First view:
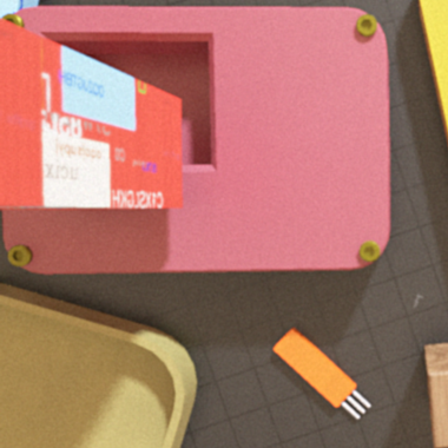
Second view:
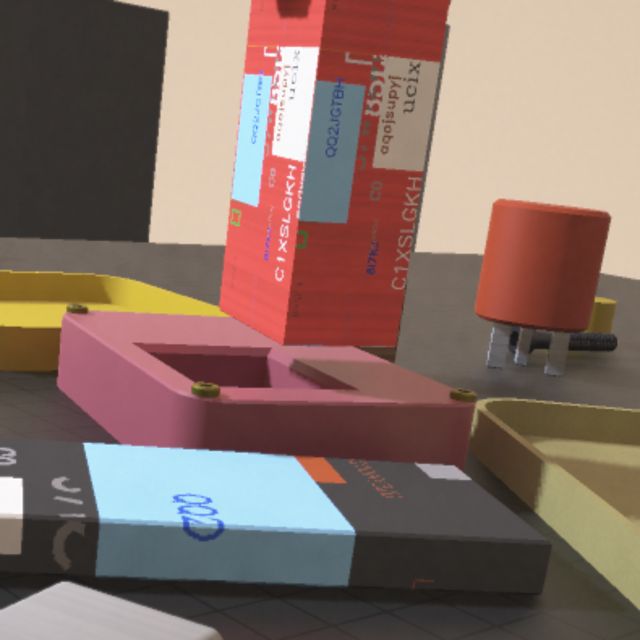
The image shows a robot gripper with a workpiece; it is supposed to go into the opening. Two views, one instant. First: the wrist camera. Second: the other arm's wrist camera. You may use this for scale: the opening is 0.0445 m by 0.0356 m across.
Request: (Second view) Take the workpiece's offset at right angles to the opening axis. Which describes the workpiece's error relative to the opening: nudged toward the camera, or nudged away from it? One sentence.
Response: It's nudged away from the camera.
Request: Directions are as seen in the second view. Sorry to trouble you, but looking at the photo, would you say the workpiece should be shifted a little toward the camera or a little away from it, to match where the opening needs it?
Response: toward
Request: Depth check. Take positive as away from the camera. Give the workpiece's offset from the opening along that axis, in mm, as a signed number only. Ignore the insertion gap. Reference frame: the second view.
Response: +5.9
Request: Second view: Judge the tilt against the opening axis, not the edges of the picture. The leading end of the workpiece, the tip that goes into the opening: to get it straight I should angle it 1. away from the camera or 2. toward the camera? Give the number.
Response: 2
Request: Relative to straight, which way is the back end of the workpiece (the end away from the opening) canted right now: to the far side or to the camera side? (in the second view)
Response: Camera side
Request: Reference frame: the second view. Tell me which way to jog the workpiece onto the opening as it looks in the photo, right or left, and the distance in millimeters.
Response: Left, 14.2 millimeters
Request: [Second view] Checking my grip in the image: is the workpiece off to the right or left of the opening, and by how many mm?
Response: Right, 14.2 mm
